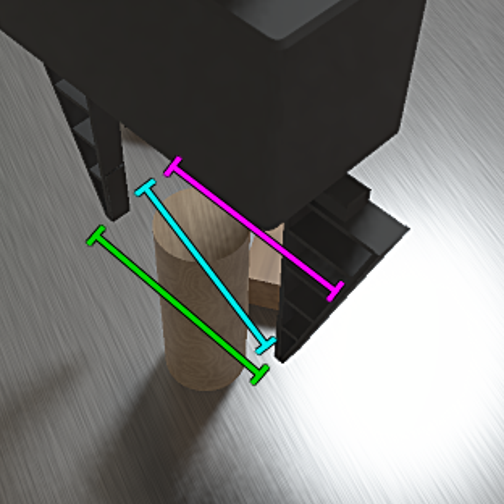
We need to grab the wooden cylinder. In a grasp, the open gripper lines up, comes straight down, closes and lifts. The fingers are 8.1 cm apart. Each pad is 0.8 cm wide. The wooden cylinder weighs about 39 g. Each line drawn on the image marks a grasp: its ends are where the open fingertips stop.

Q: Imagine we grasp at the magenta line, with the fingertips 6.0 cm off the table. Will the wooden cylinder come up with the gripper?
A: No
